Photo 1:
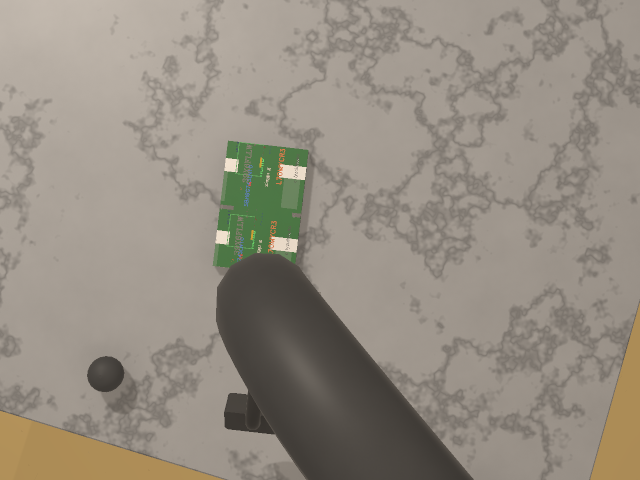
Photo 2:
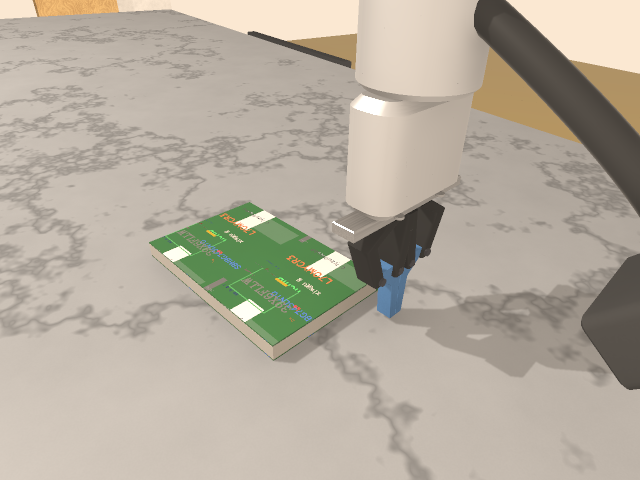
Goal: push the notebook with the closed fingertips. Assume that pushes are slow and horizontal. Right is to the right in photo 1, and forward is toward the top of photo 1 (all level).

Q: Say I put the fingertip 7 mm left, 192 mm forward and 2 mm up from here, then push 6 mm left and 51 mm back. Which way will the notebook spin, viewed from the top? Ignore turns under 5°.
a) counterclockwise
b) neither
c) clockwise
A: b
